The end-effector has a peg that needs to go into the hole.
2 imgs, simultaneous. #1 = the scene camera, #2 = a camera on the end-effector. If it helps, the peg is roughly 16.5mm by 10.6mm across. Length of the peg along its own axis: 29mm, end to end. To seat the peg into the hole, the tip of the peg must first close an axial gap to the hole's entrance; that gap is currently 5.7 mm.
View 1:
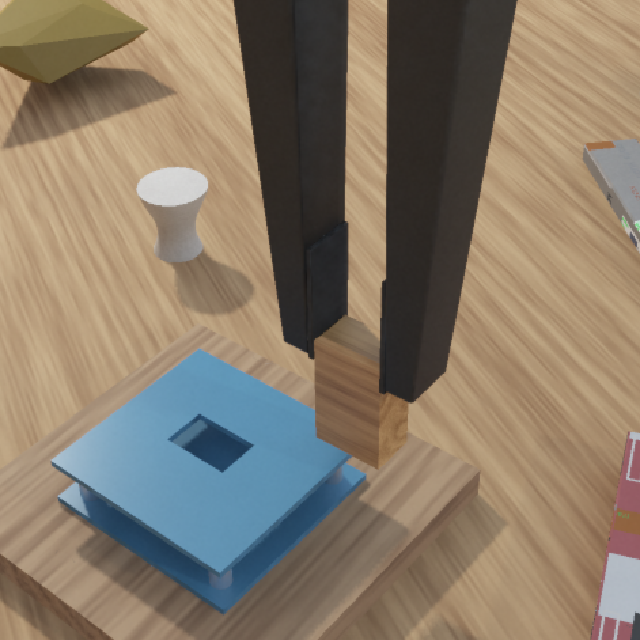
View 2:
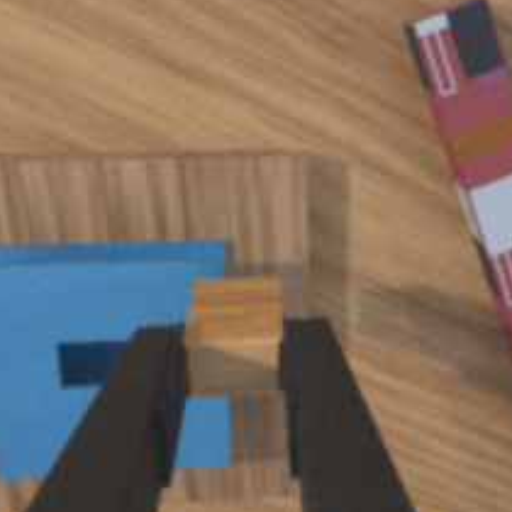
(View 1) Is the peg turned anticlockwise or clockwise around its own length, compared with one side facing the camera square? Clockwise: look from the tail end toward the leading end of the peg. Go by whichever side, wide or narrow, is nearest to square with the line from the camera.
Clockwise

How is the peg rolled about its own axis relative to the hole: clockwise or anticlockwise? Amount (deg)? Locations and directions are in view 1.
1° anticlockwise

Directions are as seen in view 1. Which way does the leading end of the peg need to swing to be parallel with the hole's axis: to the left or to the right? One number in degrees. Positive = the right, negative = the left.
0

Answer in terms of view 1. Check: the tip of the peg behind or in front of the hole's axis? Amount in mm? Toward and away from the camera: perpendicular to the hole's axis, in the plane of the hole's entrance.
7.5 mm in front

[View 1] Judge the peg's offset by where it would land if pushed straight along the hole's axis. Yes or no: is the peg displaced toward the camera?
Yes
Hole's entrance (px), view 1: (210, 442)
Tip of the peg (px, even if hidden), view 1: (360, 442)
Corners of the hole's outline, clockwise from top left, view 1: (167, 439), (199, 413), (254, 445), (222, 472)
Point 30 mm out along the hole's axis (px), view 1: (201, 339)
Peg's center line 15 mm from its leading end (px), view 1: (361, 390)
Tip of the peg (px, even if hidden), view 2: (238, 300)
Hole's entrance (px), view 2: (99, 365)
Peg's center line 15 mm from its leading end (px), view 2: (236, 333)
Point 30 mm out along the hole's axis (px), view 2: (63, 448)
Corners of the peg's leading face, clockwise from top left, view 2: (201, 282), (274, 279), (275, 318), (203, 321)
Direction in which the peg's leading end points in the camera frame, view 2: [-0.11, -0.26, 0.96]
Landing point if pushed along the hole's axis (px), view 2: (239, 289)
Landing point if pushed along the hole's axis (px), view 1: (360, 461)
